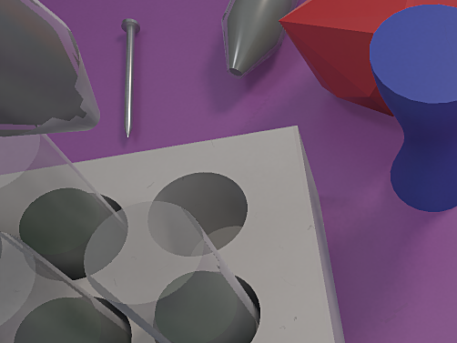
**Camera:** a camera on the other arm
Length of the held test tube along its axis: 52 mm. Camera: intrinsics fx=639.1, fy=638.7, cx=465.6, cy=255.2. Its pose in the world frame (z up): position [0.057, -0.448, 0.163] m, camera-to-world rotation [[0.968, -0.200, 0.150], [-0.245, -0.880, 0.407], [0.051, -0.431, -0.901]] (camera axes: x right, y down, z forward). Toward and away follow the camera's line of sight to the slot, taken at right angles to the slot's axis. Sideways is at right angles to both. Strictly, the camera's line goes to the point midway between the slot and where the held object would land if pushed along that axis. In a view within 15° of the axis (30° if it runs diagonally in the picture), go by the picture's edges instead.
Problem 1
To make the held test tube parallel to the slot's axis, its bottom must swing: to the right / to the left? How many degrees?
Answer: left, 13°
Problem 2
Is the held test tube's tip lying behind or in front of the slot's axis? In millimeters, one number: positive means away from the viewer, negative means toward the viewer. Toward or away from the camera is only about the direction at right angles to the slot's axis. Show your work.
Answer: Bottom at (85, 116), slot at (198, 213)
Gap along the axis ≈ 39.1 mm
Pushed straight in, it lands at (183, 242)
Its miss has a component of 18.1 px toward the viewer
Scale that way ≈ 4.38 px/mm
Offset = 18.1 / 4.38 = 4.1 mm
Final answer: -4.1
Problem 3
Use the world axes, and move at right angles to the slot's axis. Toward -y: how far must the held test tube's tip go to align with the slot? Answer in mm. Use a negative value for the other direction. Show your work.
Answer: Move to the right ≈ 5.5 mm, along [0.91, 0.42, 0.00]
Move away from the viewer ≈ 4.1 mm, along [-0.42, 0.91, 0.00]
y: 5.5 × 0.42 + 4.1 × 0.91 = 6.0 mm
Final answer: -6.0
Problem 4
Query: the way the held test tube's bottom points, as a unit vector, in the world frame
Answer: [0.13, 0.26, -0.96]
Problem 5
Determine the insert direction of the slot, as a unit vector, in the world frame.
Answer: [0.00, 0.00, -1.00]
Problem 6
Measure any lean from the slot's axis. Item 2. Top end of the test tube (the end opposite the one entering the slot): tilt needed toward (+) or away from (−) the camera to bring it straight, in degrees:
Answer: -11°
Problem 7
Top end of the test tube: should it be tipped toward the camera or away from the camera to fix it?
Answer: away
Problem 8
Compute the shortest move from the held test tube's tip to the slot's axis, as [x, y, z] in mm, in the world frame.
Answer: [3.2, 6.1, 0.0]
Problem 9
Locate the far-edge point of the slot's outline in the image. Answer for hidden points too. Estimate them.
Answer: (174, 180)
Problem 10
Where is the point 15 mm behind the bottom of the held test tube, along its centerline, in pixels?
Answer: (7, 68)
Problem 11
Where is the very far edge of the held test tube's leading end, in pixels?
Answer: (77, 105)
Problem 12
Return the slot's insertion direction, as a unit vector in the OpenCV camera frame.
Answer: [-0.05, 0.43, 0.90]
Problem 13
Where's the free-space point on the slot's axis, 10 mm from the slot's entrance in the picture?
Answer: (180, 186)
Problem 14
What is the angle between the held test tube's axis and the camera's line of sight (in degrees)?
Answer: 37°
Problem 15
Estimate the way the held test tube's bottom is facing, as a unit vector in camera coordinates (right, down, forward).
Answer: [0.01, 0.16, 0.99]
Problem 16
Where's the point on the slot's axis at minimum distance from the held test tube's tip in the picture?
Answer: (109, 79)
